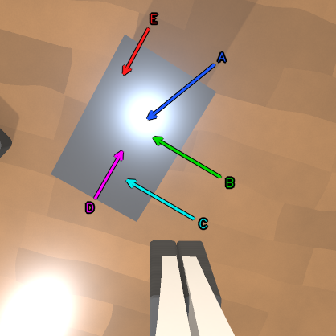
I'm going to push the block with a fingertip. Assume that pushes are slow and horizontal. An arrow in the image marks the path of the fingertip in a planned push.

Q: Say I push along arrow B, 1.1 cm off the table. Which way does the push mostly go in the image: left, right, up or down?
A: left

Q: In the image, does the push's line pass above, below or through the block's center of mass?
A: Through it

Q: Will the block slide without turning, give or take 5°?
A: Yes.
